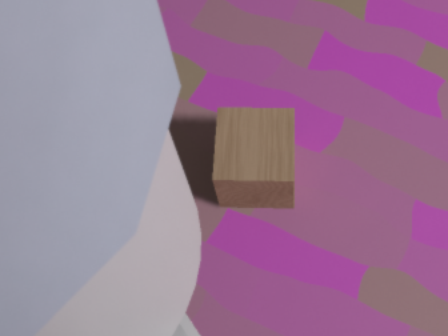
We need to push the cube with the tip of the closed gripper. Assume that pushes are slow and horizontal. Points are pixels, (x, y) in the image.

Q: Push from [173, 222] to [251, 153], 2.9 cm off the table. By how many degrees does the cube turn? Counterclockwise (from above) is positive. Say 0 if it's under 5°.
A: 0
